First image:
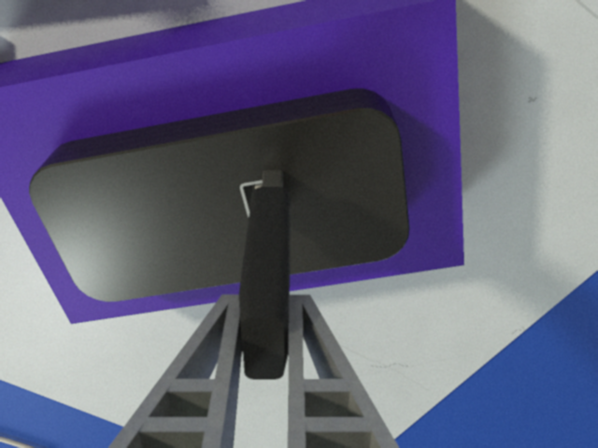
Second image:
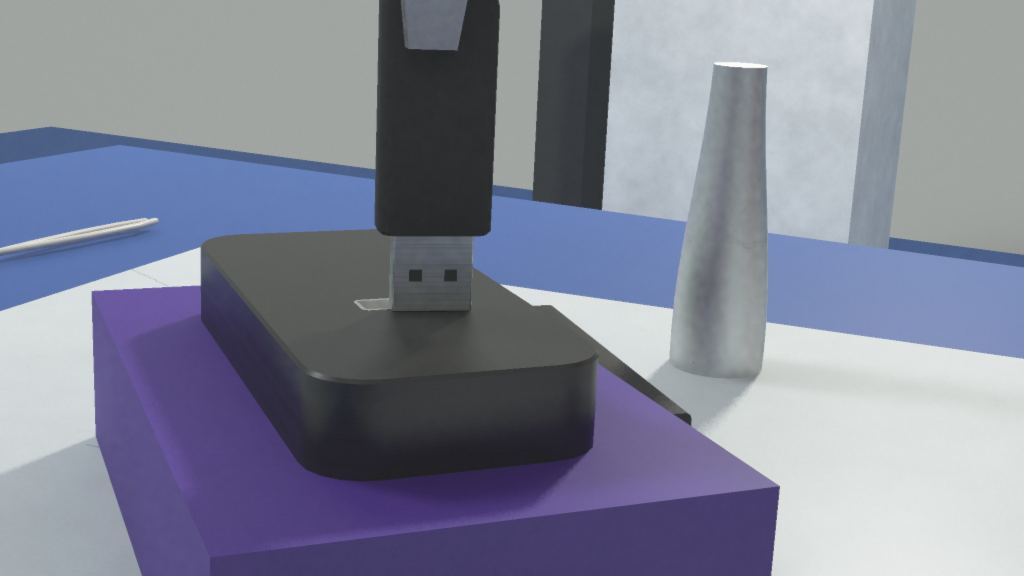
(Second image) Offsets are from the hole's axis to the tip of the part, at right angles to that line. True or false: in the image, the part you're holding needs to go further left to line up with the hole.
True

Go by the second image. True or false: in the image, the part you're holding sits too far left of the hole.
False

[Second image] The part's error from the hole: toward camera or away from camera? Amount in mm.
Toward camera, 3.1 mm.

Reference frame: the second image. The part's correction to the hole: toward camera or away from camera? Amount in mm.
Away from camera, 3.1 mm.

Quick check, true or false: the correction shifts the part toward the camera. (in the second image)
False
